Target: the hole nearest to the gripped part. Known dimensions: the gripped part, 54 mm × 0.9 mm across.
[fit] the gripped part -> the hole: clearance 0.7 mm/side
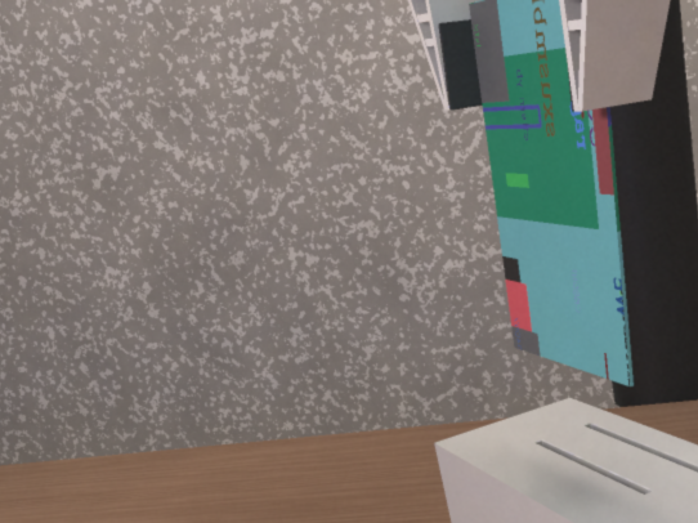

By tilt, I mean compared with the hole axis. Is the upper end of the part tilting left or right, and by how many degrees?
Right, 2 degrees
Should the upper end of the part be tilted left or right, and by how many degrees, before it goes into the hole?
Left, 2 degrees
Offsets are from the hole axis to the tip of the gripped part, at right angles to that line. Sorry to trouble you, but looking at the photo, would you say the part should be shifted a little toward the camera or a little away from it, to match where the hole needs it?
away
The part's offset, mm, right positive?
-1.2 mm
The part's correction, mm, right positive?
1.2 mm
